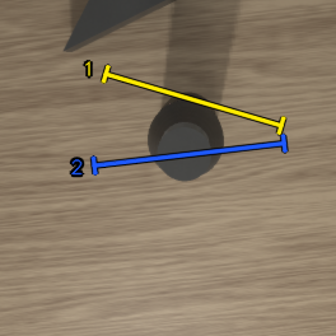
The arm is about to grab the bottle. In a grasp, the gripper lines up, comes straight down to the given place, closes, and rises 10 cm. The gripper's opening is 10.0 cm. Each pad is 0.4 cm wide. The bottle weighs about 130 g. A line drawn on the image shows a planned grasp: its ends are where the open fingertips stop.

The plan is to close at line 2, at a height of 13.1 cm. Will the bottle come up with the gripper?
Yes
